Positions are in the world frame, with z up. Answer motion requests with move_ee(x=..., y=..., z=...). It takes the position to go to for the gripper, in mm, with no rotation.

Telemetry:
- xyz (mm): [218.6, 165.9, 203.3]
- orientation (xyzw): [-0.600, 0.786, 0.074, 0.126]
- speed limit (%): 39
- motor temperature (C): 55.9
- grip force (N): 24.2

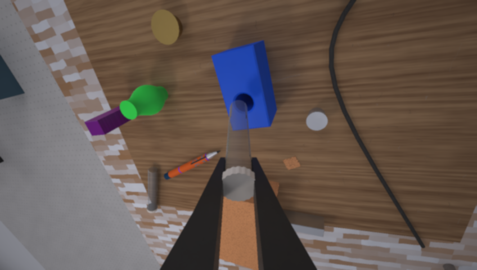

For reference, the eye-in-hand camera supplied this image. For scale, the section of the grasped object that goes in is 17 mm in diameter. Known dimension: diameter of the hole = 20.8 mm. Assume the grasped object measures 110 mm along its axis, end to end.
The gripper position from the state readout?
[218.6, 165.9, 203.3]

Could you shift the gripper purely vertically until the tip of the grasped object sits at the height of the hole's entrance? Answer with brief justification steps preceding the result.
Now at [218.6, 165.9, 203.3]
Move by [0.0, 0.0, -19.8]
x: 218.6 + 0.0 = 218.6
y: 165.9 + 0.0 = 165.9
z: 203.3 - 19.8 = 183.5
So: move_ee(x=218.6, y=165.9, z=183.5)

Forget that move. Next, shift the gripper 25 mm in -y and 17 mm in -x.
move_ee(x=201.6, y=140.9, z=203.3)
